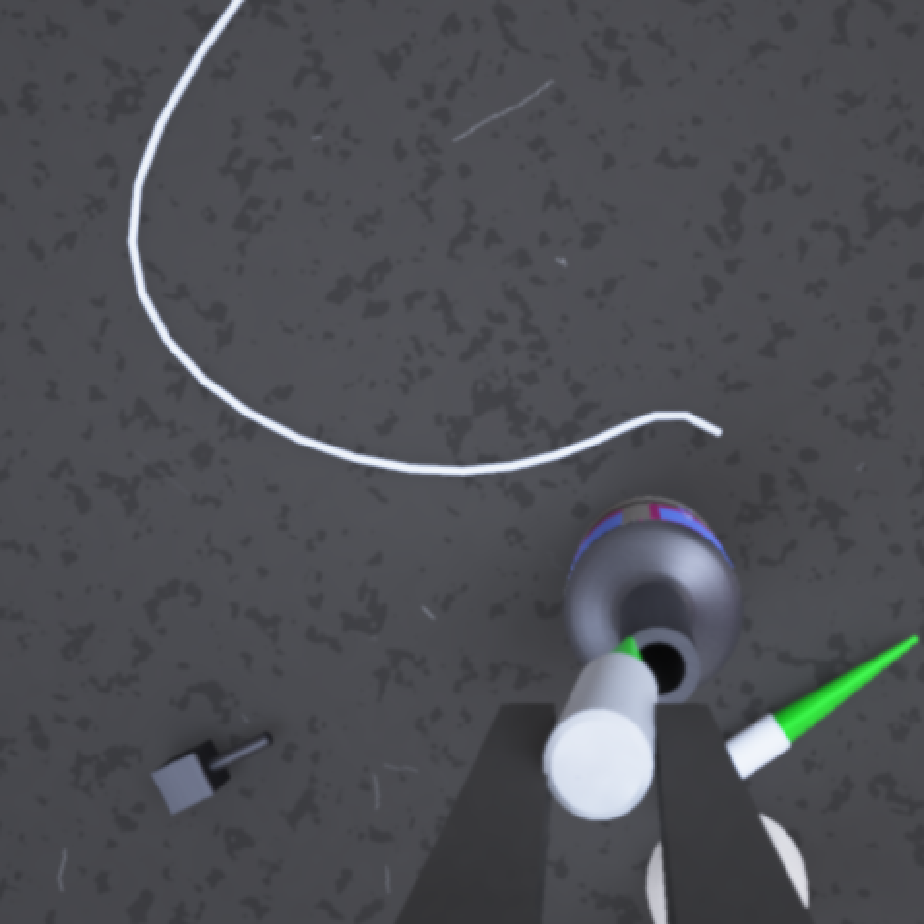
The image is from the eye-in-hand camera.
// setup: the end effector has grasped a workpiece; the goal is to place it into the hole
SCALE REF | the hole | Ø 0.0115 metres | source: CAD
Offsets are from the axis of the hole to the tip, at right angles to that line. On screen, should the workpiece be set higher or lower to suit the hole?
lower
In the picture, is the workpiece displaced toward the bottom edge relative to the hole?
No
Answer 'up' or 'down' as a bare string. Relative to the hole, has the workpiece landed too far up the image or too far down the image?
up
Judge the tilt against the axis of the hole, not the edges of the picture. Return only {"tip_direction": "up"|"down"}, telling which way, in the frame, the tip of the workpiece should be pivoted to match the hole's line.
{"tip_direction": "up"}
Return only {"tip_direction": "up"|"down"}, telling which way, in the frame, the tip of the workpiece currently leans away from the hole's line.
{"tip_direction": "down"}
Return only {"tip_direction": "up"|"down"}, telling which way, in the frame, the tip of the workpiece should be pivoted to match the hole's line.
{"tip_direction": "up"}
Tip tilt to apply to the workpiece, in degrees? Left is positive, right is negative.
+2°
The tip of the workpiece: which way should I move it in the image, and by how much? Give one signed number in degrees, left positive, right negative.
2°
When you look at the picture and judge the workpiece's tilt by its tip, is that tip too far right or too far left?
The tip is too far right.
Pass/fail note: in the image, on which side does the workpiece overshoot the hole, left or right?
Left
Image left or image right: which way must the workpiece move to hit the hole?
Image right
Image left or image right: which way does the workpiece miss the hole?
Image left
